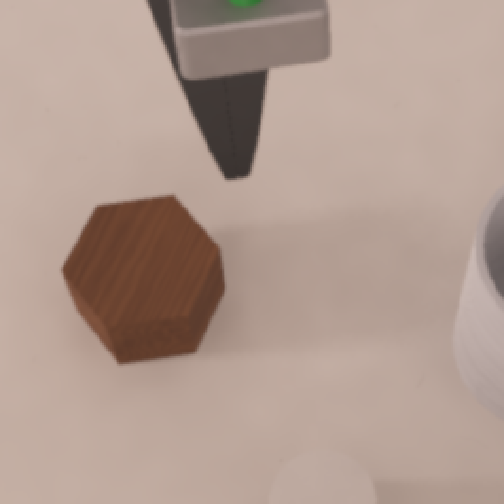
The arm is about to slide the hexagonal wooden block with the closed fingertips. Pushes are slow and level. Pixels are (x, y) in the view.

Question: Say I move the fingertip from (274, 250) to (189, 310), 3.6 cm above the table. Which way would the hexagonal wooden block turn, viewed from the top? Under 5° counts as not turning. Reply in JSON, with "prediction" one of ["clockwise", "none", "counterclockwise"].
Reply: {"prediction": "clockwise"}
